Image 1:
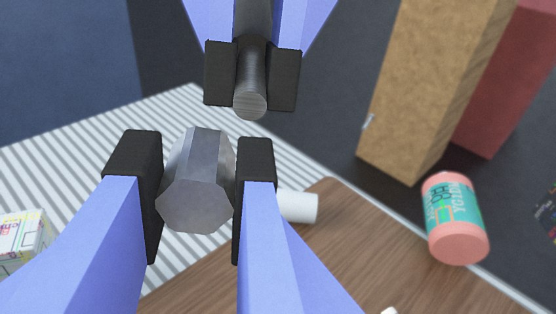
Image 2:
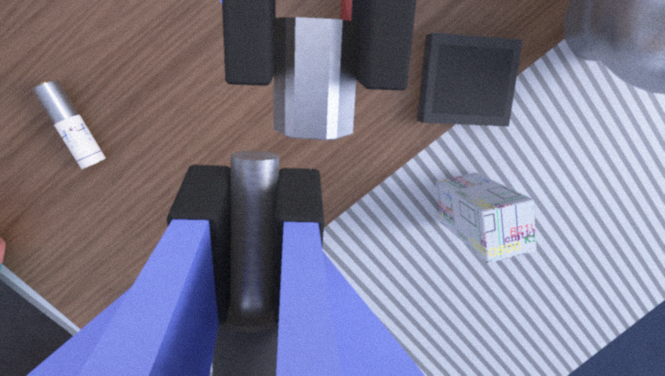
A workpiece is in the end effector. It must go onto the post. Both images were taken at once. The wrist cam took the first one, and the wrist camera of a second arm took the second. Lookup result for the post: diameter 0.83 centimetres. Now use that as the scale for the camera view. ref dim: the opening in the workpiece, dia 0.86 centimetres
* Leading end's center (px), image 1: [204, 152]
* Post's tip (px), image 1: [249, 106]
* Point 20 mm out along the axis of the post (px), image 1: [248, 157]
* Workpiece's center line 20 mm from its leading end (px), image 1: [195, 205]
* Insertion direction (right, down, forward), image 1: [-0.05, -0.62, 0.78]
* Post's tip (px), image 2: [255, 155]
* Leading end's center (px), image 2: [313, 131]
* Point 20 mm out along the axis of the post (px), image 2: [257, 33]
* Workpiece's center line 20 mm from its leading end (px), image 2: [316, 26]
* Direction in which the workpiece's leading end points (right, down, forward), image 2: [-0.05, 0.94, 0.34]
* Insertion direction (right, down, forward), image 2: [-0.07, 0.96, 0.27]
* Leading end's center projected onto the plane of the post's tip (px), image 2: [312, 145]
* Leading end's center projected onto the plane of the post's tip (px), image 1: [205, 145]
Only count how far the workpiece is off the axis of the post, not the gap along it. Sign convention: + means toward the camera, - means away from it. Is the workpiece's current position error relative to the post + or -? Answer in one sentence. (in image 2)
The error is -.
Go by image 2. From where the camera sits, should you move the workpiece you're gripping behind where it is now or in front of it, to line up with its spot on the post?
In front
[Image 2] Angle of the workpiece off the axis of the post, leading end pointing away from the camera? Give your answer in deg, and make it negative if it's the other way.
4
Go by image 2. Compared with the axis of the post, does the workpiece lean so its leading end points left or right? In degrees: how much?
Right, 2°
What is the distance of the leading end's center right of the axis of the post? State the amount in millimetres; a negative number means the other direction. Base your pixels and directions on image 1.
-9.8
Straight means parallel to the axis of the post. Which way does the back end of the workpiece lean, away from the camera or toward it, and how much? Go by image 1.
Toward the camera, 4 degrees.
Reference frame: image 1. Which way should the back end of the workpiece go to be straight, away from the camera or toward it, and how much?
Away from the camera, 4 degrees.
